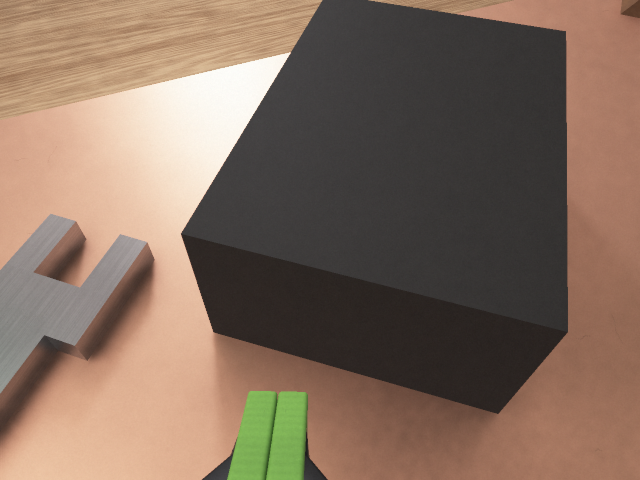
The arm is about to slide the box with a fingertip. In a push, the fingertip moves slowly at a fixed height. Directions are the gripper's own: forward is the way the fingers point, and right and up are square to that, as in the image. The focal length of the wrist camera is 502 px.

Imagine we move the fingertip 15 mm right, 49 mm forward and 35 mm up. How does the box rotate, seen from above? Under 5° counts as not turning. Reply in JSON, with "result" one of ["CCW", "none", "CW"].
{"result": "none"}

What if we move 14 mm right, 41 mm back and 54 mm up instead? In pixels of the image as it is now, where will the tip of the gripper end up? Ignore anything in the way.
(343, 293)

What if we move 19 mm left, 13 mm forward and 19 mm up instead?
(213, 328)
